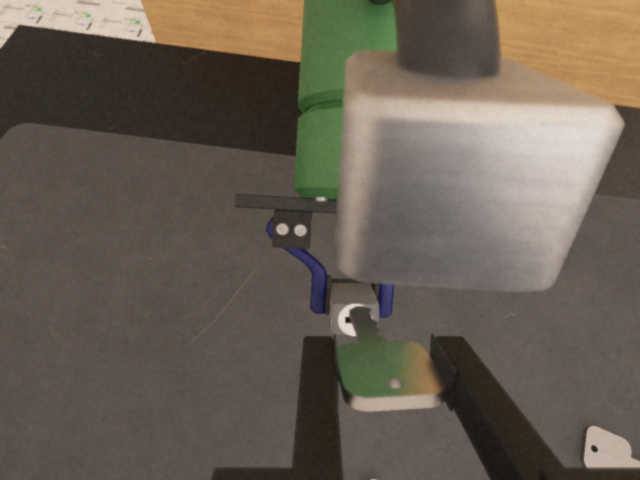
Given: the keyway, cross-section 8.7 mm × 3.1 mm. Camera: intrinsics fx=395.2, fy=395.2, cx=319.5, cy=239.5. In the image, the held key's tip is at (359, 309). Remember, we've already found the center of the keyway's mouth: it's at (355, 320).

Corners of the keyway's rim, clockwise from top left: (344, 316), (366, 316), (365, 323), (344, 323)
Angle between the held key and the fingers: 6°
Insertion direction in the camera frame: [0.00, -0.22, 0.98]
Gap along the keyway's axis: 18.6 mm
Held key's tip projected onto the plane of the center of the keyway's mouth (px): (354, 291)

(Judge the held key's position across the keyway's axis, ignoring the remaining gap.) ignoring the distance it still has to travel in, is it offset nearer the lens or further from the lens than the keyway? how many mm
nearer the lens, 12.2 mm

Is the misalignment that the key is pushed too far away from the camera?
No

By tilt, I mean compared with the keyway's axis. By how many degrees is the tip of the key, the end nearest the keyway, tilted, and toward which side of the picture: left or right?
5° to the left

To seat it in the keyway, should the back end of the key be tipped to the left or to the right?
left

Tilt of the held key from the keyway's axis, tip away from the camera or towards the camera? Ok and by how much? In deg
Towards, 3°

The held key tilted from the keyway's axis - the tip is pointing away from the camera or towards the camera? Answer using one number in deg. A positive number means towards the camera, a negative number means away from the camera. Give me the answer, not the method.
3

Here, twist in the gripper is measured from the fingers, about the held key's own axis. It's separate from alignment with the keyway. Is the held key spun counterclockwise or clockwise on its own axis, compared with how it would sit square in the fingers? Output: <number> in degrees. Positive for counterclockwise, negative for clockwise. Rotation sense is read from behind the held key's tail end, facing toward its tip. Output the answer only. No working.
0
